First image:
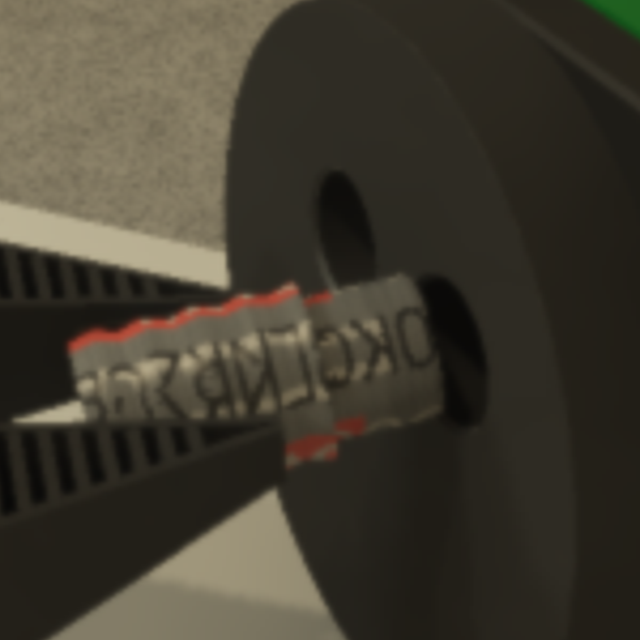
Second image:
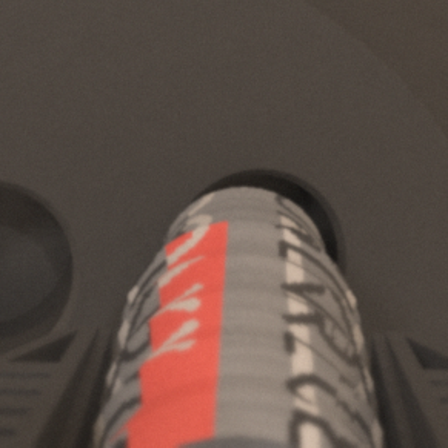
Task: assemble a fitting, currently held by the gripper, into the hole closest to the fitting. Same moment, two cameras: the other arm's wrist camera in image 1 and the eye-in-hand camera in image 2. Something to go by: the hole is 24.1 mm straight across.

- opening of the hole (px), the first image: (446, 354)
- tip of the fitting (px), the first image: (422, 344)
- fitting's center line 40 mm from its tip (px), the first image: (172, 404)
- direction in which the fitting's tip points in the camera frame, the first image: [0.97, -0.23, -0.04]
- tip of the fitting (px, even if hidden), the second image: (243, 264)
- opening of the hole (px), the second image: (257, 263)
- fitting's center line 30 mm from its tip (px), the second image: (239, 403)
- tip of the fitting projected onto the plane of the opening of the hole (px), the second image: (239, 258)
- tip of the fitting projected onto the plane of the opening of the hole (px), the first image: (439, 340)
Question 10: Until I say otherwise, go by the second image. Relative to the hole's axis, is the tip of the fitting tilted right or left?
right
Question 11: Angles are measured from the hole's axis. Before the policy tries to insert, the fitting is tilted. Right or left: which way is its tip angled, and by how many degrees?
Right, 12 degrees
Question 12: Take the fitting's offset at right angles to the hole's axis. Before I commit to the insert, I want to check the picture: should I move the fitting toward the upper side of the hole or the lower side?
Move it toward the lower side in the picture.
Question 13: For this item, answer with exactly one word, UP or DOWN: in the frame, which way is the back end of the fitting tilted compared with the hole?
DOWN
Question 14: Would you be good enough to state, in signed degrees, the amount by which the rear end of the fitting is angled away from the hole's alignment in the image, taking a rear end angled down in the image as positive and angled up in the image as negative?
+9°
